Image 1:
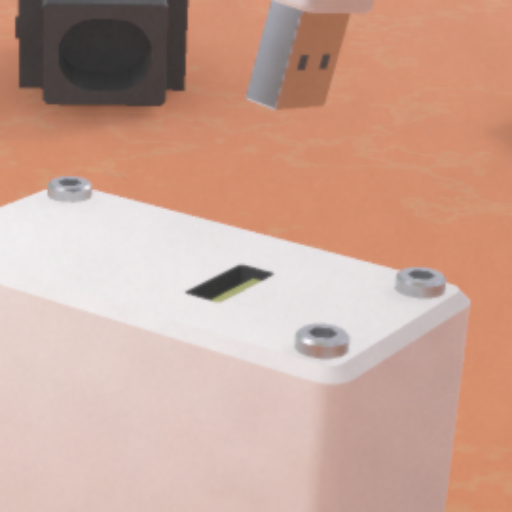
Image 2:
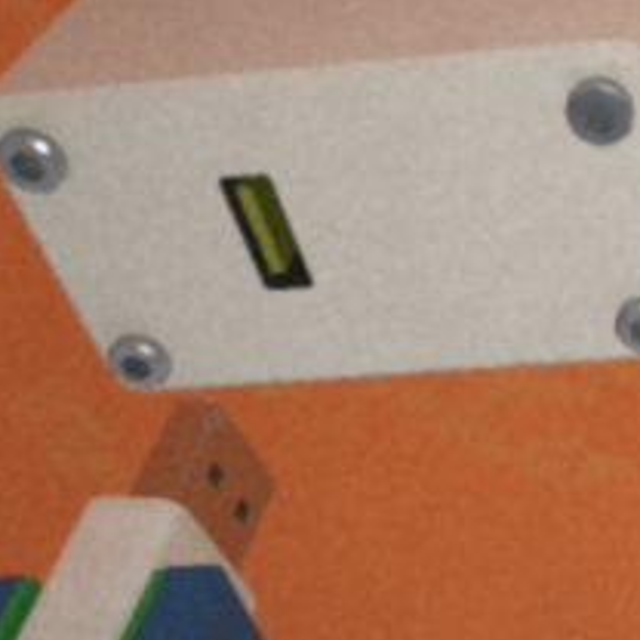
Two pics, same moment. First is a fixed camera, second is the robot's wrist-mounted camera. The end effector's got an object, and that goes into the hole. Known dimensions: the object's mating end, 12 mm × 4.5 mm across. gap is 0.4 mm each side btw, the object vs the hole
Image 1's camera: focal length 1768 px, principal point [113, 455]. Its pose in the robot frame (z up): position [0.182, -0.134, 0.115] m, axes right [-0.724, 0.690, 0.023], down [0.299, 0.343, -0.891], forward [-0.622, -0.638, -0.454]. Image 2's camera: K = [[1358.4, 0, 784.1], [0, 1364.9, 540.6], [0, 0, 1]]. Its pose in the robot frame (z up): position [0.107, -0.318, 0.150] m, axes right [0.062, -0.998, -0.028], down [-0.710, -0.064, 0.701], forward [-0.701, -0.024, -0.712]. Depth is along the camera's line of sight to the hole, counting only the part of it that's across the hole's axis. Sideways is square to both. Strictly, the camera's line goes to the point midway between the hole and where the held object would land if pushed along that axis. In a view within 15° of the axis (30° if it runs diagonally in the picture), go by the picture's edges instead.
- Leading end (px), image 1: [285, 103]
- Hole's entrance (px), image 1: [230, 283]
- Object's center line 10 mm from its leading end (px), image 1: [307, 20]
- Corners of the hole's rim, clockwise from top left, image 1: [182, 292], [240, 263], [276, 273], [219, 303]
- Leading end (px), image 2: [229, 442]
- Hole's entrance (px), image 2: [267, 234]
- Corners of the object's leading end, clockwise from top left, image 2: [175, 398], [221, 399], [279, 483], [235, 481]
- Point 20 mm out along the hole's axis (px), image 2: [198, 359]
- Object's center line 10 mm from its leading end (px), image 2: [187, 531]
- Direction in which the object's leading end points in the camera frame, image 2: [0.13, -0.82, 0.56]
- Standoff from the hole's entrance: 21 mm
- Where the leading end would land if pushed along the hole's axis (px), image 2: [293, 310]
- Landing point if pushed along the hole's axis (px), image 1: [274, 264]
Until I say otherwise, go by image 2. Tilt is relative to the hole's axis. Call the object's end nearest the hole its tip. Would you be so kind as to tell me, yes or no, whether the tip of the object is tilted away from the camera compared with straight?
No
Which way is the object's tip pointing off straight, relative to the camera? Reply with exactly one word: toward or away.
toward
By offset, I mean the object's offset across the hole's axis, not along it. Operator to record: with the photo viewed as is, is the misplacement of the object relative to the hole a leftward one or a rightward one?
Rightward
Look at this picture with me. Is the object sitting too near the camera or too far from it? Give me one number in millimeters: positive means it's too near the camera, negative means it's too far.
-7 mm
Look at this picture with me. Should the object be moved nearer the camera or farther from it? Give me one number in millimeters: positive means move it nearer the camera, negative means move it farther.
+7 mm
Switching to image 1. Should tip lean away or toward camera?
away
